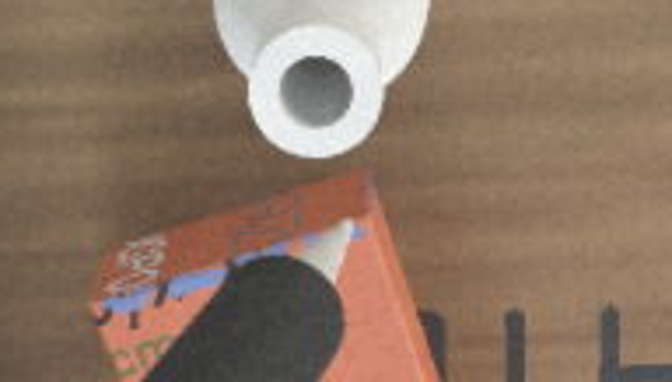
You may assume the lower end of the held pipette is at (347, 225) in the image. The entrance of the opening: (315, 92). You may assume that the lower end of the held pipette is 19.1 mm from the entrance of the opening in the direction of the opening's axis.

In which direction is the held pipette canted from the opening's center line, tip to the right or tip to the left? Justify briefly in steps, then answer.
Tip at (347, 225)
20 mm back along its center line: (283, 313)
If it were straight, that would be at (348, 314)
The difference has a component of 64.5 px to the left
At about 14.18 px/mm, that's 64.5 / 14.18 = 4.5 mm
Its rear end leans asin(4.5 / 20) = 13° that way, so its tip points to the right
Final answer: Right

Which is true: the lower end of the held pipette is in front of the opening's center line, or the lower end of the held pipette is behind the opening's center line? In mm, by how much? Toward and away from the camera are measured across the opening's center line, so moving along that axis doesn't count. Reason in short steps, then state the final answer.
Tip at (347, 225), opening at (315, 92)
Gap along the axis ≈ 19.1 mm
Pushed straight in, it lands at (347, 158)
Its miss has a component of 65.0 px away from the viewer
Scale that way ≈ 10.95 px/mm
Offset = 65.0 / 10.95 = 5.9 mm
Final answer: Behind, 5.9 mm

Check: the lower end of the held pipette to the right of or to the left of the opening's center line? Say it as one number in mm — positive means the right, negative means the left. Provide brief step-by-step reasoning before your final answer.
Tip at (347, 225), opening at (315, 92)
Gap along the axis ≈ 19.1 mm
Pushed straight in, it lands at (347, 158)
Its miss has a component of 33.4 px to the right
Scale that way ≈ 11.26 px/mm
Offset = 33.4 / 11.26 = 3.0 mm
Final answer: 3.0
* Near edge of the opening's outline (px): (316, 55)
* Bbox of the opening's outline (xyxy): [278, 55, 353, 128]
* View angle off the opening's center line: 14°
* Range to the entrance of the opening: 17.0 cm
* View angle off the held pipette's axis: 23°
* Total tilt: 13°
